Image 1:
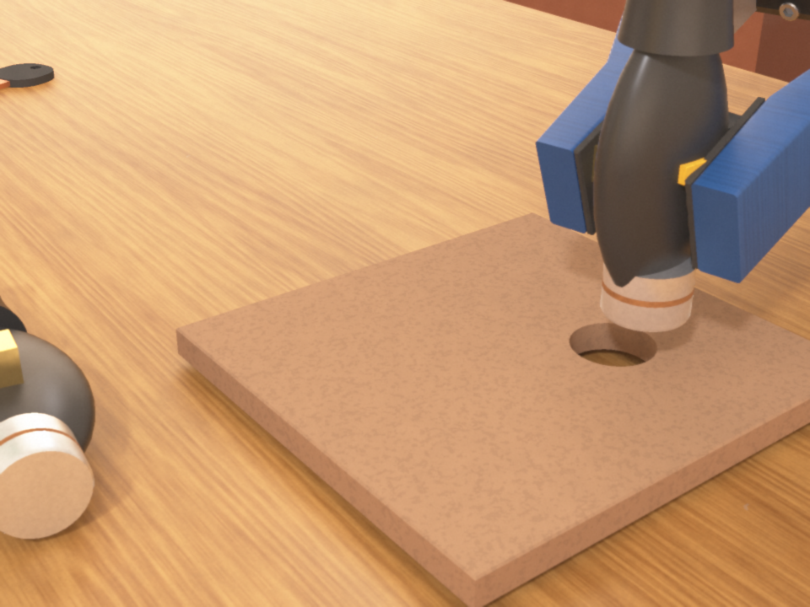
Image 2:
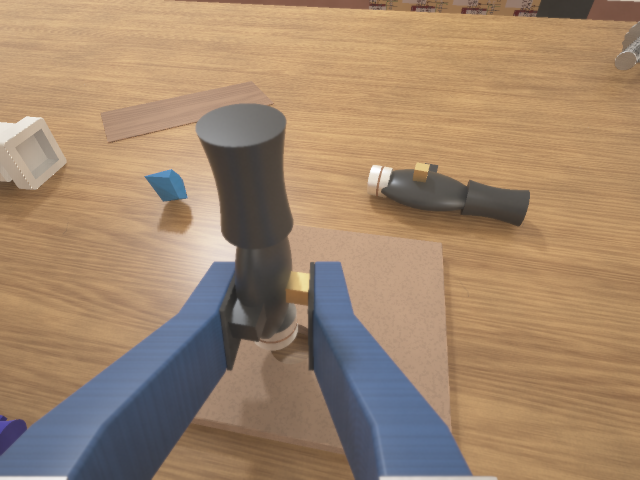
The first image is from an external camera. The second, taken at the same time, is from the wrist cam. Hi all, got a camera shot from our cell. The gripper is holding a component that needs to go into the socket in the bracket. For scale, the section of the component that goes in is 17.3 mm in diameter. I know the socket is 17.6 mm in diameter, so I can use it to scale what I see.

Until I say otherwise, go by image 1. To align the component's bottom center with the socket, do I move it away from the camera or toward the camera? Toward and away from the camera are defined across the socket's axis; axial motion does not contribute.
away
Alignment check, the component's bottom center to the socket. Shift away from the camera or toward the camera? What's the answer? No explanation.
away
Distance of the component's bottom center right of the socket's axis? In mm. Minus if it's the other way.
5.4
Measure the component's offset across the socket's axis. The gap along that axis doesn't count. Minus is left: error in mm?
5.4 mm
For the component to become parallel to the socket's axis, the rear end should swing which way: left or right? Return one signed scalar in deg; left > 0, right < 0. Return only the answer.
0
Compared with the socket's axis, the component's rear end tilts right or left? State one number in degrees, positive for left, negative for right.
0
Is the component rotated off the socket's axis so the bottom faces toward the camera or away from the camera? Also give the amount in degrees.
0°
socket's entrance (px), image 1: [613, 344]
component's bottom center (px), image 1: [644, 311]
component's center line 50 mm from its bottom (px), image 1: [673, 58]
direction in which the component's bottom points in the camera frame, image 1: [0.00, 0.88, 0.47]
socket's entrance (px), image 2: [292, 343]
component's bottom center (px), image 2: [274, 330]
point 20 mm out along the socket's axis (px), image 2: [289, 313]
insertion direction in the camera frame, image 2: [0.01, 0.71, 0.70]
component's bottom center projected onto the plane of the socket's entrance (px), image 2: [276, 343]
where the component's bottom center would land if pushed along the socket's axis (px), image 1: [639, 353]
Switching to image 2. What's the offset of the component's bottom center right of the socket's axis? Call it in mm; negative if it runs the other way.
-6.0
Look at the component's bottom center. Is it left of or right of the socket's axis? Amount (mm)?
left, 6.0 mm
